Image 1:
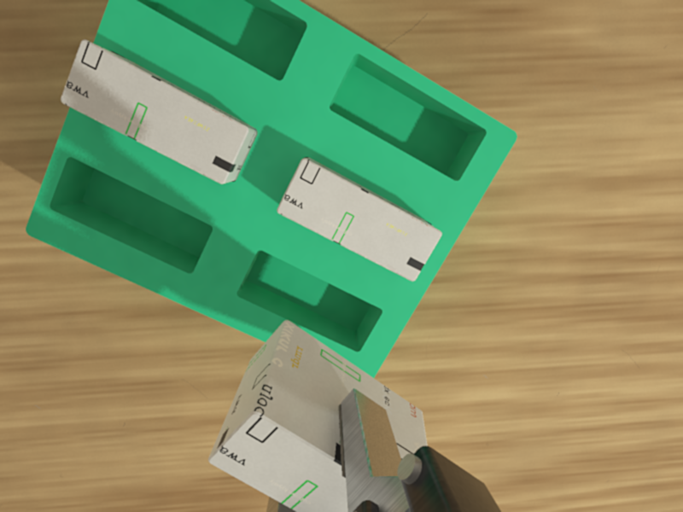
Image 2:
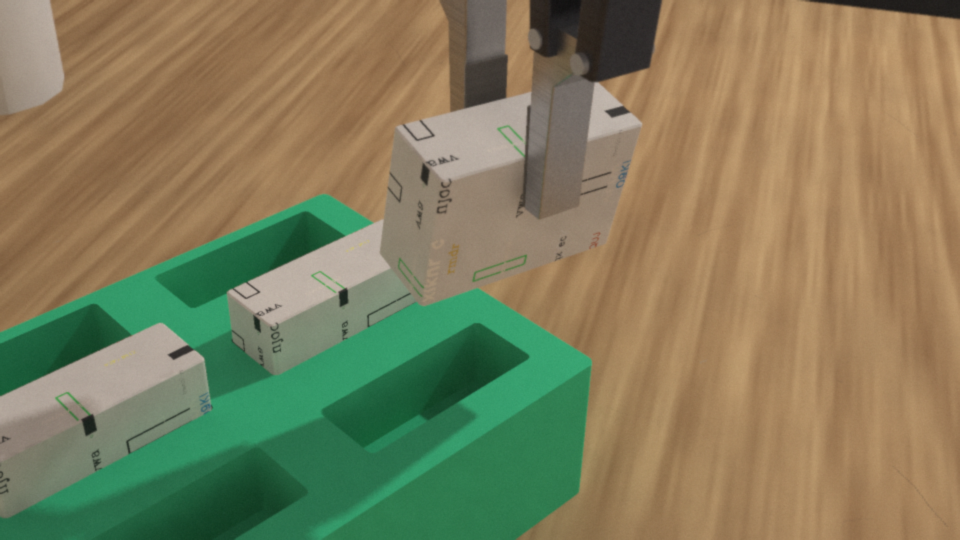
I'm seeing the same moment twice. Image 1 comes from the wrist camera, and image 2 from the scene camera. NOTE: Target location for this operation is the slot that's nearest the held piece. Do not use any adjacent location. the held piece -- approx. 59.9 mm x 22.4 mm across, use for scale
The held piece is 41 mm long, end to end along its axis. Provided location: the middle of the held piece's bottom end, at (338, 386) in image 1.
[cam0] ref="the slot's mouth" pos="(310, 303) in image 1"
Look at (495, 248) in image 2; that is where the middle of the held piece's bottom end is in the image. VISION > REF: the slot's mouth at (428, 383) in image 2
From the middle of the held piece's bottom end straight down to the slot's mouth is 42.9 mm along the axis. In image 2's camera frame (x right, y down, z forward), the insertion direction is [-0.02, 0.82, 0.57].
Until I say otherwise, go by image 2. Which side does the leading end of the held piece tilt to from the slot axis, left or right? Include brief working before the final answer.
Leading end at (495, 248)
30 mm back along its center line: (514, 159)
If it were straight, that would be at (499, 149)
The difference has a component of 15.3 px right
At about 3.98 px/mm, that's 15.3 / 3.98 = 3.8 mm
Its rear end leans asin(3.8 / 30) = 7° that way, so its leading end points left
Final answer: left
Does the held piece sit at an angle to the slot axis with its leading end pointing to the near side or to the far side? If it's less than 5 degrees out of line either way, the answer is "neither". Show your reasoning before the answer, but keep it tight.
Leading end at (495, 248)
30 mm back along its center line: (514, 159)
If it were straight, that would be at (499, 149)
The difference has a component of 8.6 px to the near side
At about 1.95 px/mm, that's 8.6 / 1.95 = 4.4 mm
Its rear end leans asin(4.4 / 30) = 8° that way, so its leading end points to the far side
Final answer: far side
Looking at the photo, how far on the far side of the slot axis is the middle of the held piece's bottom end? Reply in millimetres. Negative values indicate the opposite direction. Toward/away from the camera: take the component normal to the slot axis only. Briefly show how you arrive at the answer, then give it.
Image 2: leading end at (495, 248), slot at (428, 383)
Image 1: leading end at (338, 386), slot at (310, 303)
Let g be the gap along the axis, d the offset away from image 2's camera, and s the offset to the right in image 2
s ≈ 18.0 mm
In image 2 it looks 35.8 mm out along the axis: 0.76 g + 0.65 d - 0.02 s = 35.8
In image 1 it looks 12.6 mm across the axis (right is positive): 0.9 d + 0.43 s = 12.6
Solving: g = 43.0 mm, d = 5.4 mm
Final answer: 5.4
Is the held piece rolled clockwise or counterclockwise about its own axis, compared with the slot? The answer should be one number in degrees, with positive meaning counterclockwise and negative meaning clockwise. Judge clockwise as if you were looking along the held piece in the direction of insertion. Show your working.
Across its leading end, its midline runs from (400, 279) to (582, 219)
Matched to the slot, that would run from (412, 292) to (570, 208)
So it's rolled about 10° clockwise
Final answer: -10
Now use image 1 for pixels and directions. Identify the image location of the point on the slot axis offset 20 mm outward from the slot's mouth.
(308, 320)
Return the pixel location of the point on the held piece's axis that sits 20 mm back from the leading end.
(333, 431)
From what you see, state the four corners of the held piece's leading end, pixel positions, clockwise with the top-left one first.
(286, 319), (422, 411), (382, 444), (250, 360)
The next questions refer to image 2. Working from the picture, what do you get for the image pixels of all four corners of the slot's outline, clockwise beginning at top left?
(317, 411), (477, 321), (532, 356), (371, 455)
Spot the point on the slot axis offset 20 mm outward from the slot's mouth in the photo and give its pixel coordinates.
(428, 327)
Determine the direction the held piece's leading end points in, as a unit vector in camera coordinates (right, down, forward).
[-0.15, 0.72, 0.68]
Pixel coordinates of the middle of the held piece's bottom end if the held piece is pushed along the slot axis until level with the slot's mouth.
(491, 371)
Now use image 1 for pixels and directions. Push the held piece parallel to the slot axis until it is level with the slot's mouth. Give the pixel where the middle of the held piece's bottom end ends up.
(335, 334)
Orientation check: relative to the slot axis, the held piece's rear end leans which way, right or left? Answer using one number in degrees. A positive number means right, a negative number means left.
-5
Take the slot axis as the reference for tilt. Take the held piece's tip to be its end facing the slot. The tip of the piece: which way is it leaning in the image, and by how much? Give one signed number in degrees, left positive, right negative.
-5°
